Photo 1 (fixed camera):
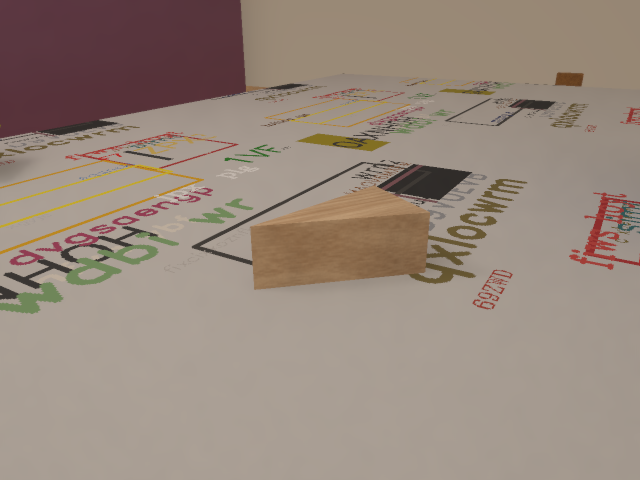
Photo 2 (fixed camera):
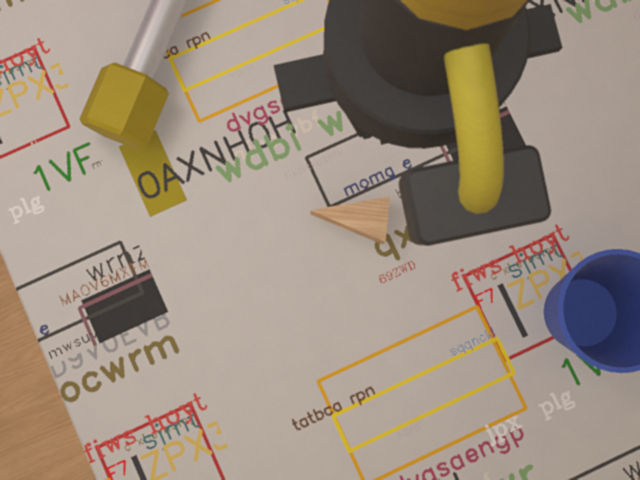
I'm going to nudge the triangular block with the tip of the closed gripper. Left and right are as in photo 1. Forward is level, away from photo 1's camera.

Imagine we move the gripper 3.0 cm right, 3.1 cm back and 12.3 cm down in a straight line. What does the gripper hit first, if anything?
Nothing
